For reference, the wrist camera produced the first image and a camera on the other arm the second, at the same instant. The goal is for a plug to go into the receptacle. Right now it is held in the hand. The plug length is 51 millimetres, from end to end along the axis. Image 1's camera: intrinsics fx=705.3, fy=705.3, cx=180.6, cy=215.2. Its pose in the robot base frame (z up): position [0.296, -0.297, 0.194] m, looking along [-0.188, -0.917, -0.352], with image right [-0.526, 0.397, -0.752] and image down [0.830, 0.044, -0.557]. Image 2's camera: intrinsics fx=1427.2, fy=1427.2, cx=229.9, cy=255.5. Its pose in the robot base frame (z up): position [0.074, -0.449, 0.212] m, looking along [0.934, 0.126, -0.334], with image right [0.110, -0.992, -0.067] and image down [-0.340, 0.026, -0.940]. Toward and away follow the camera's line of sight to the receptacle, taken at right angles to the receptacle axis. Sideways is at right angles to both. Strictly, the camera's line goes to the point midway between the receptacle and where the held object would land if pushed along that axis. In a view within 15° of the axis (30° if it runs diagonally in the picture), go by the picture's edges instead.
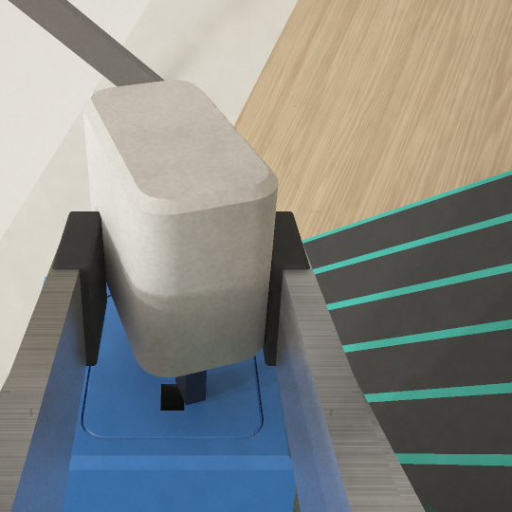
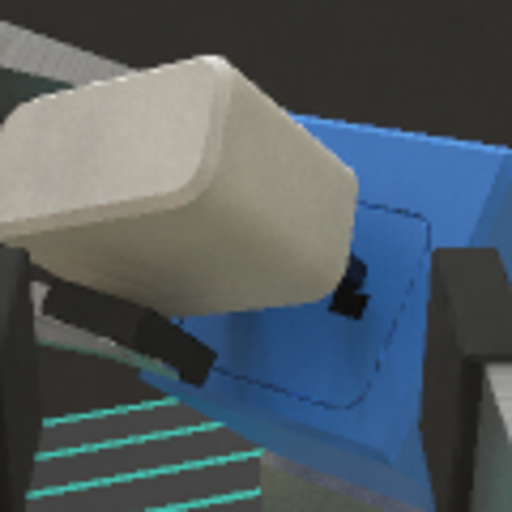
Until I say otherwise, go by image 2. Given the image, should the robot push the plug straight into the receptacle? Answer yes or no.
No. Turn the plug 18° clockwise, as seen from its back end. Then push it straight in.
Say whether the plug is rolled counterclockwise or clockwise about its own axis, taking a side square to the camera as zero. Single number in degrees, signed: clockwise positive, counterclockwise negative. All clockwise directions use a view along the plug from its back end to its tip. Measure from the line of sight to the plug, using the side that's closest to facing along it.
-34
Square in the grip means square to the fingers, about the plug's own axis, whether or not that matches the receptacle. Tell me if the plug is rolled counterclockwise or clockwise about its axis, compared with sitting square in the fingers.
Counterclockwise
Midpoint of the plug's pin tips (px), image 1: (173, 353)
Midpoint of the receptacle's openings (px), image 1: (173, 356)
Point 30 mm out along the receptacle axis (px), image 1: (172, 235)
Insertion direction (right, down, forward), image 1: [0.00, 0.84, 0.53]
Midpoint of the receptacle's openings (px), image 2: (296, 289)
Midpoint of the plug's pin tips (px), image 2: (293, 287)
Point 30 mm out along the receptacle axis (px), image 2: (191, 212)
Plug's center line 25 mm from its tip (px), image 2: (203, 223)
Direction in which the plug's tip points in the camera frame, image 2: [0.58, 0.41, 0.71]
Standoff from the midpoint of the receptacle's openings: 0.9 mm
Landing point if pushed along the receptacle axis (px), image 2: (296, 289)
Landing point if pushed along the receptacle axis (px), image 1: (173, 356)
